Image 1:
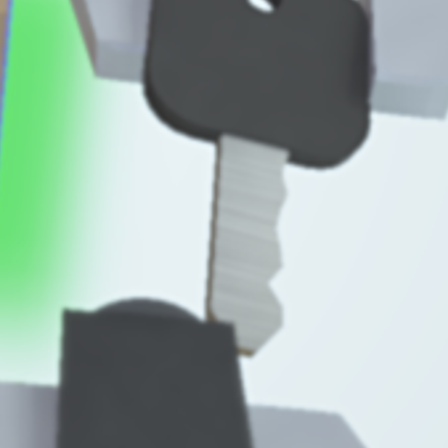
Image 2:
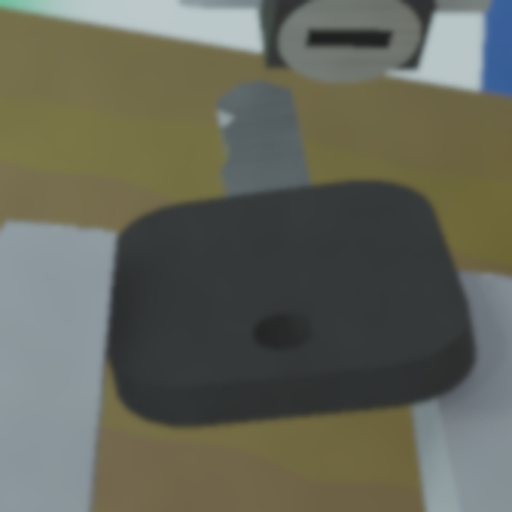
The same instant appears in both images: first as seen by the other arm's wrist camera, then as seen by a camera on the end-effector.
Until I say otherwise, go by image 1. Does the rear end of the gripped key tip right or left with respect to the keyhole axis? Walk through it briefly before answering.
Leading end at (243, 352)
30 mm back along its center line: (256, 84)
If it were straight, that would be at (214, 174)
The difference has a component of 46.5 px right
At about 9.47 px/mm, that's 46.5 / 9.47 = 4.9 mm
Its rear end leans asin(4.9 / 30) = 9° that way, so its leading end points left
=> right
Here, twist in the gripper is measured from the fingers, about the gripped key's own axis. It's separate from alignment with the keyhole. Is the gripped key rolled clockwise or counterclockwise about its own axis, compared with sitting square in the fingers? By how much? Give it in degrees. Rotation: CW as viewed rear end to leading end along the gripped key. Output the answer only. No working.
counterclockwise, 15°
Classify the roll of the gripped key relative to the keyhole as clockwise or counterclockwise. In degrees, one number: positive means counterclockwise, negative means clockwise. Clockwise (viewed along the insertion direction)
14
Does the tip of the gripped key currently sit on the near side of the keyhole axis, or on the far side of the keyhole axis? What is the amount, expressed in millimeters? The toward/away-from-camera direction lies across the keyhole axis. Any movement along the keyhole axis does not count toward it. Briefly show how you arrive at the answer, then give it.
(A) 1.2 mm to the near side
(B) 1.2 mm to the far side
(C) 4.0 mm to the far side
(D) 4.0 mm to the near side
Image 1: leading end at (243, 352), keyhole at (143, 357)
Image 2: leading end at (252, 91), keyhole at (348, 38)
Let g be the gap along the axis, d the offset away from image 1's camera, and s the offset to the right in image 1
s ≈ 8.7 mm
In image 1 it looks 0.5 mm out along the axis: 0.65 g - 0.76 d + 0.05 s = 0.5
In image 2 it looks 3.5 mm out along the axis: 0.77 g + 0.58 d - 0.28 s = 3.5
Solving: g = 4.7 mm, d = 4.0 mm
=> C
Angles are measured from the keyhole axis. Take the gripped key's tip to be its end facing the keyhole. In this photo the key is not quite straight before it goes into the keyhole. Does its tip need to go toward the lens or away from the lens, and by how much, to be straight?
Toward the lens, 26°
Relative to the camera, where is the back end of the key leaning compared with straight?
Toward the camera
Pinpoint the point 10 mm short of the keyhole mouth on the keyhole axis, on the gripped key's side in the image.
(139, 286)
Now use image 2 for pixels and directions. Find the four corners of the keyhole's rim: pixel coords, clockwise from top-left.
(308, 27), (393, 29), (389, 48), (304, 46)
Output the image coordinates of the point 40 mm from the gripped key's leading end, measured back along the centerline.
(286, 342)
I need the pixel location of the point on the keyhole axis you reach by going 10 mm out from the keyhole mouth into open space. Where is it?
(367, 124)
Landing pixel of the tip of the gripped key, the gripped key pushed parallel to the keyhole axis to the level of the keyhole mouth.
(247, 52)
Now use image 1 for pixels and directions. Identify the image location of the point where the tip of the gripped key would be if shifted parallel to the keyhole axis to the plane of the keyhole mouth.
(249, 388)
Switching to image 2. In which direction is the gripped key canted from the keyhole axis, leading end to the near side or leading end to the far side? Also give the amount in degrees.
far side, 28°
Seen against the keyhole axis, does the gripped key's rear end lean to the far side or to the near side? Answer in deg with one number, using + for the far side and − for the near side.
-28
